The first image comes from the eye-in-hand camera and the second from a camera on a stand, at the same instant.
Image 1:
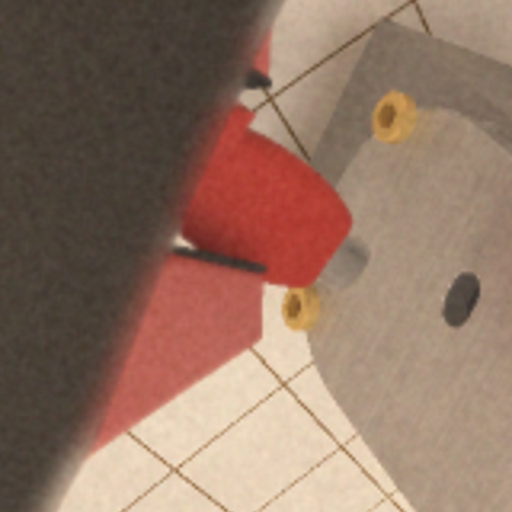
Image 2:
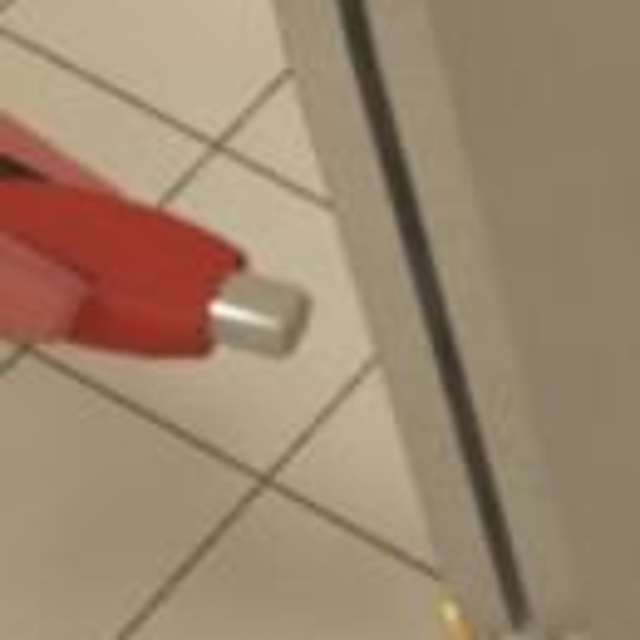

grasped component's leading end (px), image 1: x=351, y=265
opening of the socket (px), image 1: x=460, y=299
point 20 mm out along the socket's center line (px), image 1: x=311, y=280
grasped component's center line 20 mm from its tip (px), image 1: x=228, y=190
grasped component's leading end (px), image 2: x=297, y=325
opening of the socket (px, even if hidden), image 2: x=428, y=252
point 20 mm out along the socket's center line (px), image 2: x=154, y=266
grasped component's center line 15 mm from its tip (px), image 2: x=107, y=273
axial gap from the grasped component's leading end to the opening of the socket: 11 mm
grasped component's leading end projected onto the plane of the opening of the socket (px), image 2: x=442, y=318
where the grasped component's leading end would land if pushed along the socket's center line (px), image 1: x=425, y=276

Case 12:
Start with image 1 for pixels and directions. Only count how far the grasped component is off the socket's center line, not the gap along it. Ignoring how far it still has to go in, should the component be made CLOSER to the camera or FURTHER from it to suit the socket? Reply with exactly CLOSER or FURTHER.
CLOSER

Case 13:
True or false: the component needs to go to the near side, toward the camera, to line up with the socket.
True

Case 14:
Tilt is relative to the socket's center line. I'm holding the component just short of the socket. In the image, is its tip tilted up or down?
Down

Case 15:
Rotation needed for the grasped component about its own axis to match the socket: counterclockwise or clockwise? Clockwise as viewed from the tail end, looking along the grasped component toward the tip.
clockwise

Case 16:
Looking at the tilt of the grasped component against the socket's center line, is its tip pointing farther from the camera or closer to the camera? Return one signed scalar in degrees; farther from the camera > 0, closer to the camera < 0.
+13

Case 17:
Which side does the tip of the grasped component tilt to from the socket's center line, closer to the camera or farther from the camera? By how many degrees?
farther, 13°

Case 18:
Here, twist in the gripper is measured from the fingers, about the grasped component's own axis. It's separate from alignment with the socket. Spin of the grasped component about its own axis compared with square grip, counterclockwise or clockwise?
clockwise

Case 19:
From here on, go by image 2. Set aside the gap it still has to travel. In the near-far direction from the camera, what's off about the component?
It's too far from the camera.

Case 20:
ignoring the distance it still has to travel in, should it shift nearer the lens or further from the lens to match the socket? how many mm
nearer the lens, 4 mm
